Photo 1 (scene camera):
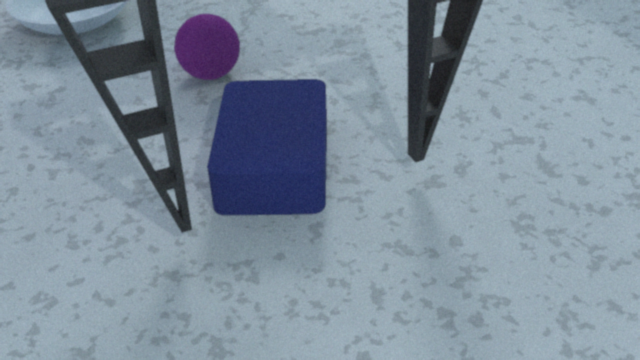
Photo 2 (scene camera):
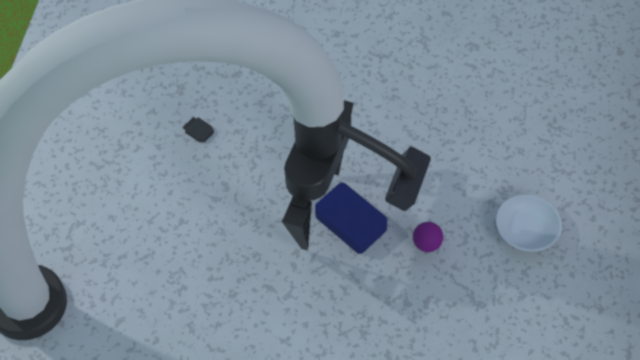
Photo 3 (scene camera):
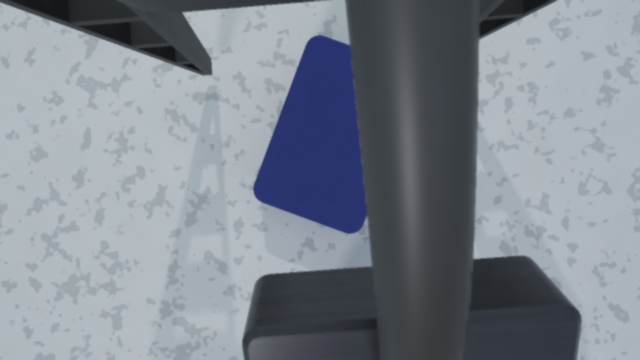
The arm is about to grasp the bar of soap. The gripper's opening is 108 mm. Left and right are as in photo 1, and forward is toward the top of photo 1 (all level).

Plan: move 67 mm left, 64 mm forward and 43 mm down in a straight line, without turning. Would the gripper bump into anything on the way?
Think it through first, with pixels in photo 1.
Path of the gripper's tip: [305, 189] to [188, 182]
Height above the table: 10 mm to -33 mm
After 24 mm, a finger hits the table at [380, 151].
Answer: Yes
